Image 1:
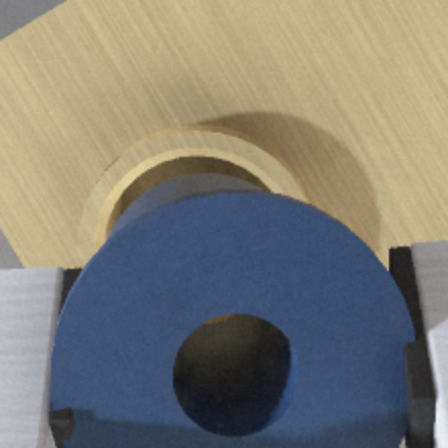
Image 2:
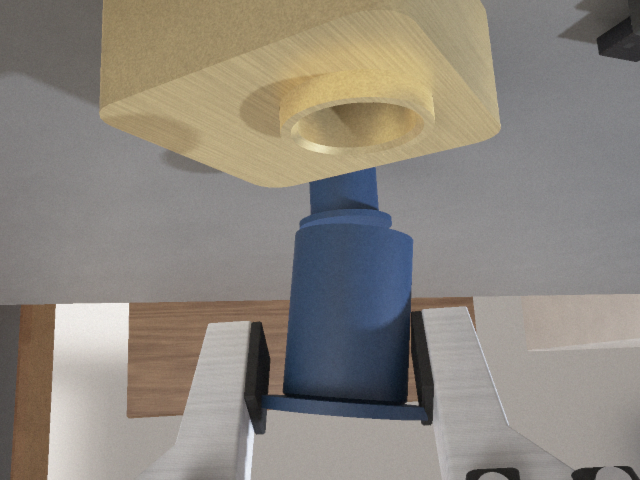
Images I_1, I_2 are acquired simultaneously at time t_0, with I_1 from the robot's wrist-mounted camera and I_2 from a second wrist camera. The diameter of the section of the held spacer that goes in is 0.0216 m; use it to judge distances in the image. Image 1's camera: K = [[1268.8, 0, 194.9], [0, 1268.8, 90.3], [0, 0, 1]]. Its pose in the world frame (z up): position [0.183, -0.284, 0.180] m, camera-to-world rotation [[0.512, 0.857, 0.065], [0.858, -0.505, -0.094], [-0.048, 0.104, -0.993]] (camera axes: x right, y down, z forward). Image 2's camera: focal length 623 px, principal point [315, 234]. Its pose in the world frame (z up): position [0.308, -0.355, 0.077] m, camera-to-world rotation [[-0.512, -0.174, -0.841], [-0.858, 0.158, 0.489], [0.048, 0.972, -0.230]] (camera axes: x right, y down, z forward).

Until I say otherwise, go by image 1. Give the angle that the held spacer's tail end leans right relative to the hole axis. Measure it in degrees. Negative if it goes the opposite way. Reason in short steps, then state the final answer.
Leading end at [205, 276]
30 mm back along its center line: [235, 372]
If it were straight, that would be at [189, 371]
The difference has a component of 45.1 px right
At about 12.63 px/mm, that's 45.1 / 12.63 = 3.6 mm
Its tail end leans asin(3.6 / 30) = 7° that way, so its leading end points left
Answer: 7
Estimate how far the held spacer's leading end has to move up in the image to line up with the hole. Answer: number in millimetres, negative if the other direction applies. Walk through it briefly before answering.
Leading end at [205, 276], hole at [197, 251]
Gap along the axis ≈ 20.1 mm
Pushed straight in, it lands at [211, 234]
Its miss has a component of 17.0 px up in the image
Scale that way ≈ 8.29 px/mm
Offset = 17.0 / 8.29 = 2.1 mm
Answer: -2.1
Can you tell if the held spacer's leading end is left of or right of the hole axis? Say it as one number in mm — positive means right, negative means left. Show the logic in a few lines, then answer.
Leading end at [205, 276], hole at [197, 251]
Gap along the axis ≈ 20.1 mm
Pushed straight in, it lands at [211, 234]
Its miss has a component of 14.6 px right
Scale that way ≈ 8.43 px/mm
Offset = 14.6 / 8.43 = 1.7 mm
Answer: 1.7
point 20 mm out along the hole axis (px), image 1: [188, 295]
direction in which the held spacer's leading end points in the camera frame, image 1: [-0.07, -0.11, 0.99]
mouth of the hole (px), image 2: [357, 131]
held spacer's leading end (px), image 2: [353, 238]
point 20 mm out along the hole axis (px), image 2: [364, 235]
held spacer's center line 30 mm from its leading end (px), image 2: [343, 408]
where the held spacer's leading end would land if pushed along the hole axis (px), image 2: [347, 135]
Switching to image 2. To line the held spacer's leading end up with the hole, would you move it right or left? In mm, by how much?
right, 1.9 mm
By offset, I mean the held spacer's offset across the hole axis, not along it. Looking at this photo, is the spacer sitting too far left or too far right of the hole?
It's sitting too far left.
